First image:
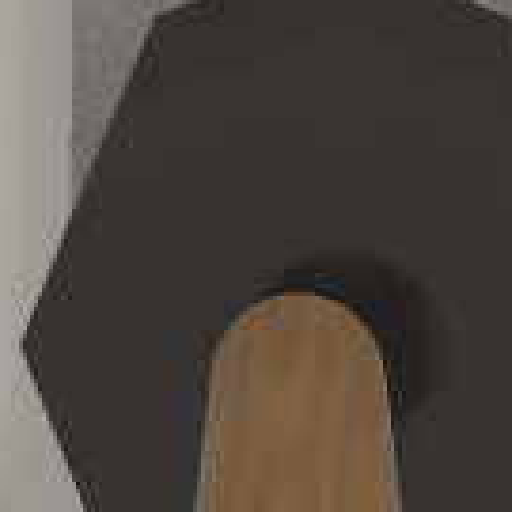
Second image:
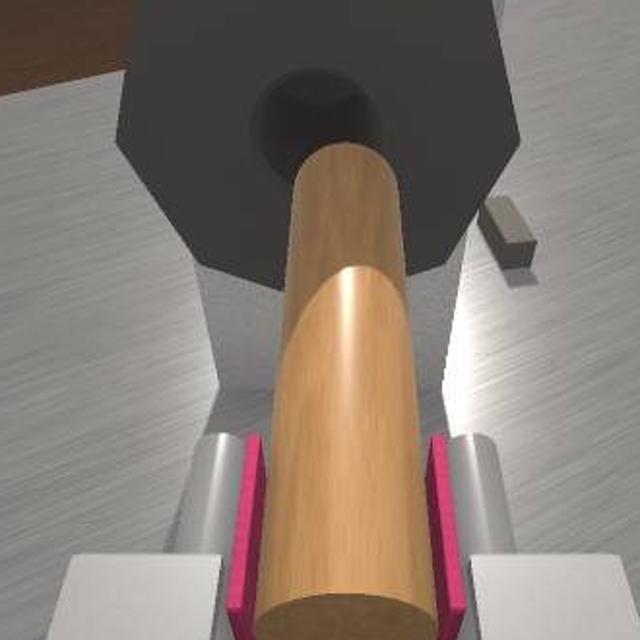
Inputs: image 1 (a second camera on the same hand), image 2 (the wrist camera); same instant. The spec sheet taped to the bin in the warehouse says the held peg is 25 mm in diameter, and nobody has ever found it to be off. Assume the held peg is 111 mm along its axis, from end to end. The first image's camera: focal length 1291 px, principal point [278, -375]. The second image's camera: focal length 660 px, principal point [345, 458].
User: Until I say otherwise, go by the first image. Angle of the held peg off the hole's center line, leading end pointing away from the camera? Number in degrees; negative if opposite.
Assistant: 0

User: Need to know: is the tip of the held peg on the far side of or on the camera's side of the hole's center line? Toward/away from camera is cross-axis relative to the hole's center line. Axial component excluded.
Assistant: camera's side

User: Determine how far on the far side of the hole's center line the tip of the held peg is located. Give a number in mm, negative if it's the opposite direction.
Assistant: -6
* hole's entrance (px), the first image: [345, 355]
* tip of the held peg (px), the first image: [298, 380]
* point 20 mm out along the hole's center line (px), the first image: [350, 433]
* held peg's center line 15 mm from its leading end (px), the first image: [298, 445]
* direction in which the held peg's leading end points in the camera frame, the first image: [0.02, 0.01, 1.00]
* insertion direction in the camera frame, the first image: [0.02, 0.01, 1.00]
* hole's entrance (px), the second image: [316, 139]
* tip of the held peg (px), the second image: [345, 194]
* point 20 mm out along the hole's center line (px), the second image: [313, 181]
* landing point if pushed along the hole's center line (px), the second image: [345, 159]
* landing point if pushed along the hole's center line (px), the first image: [298, 320]
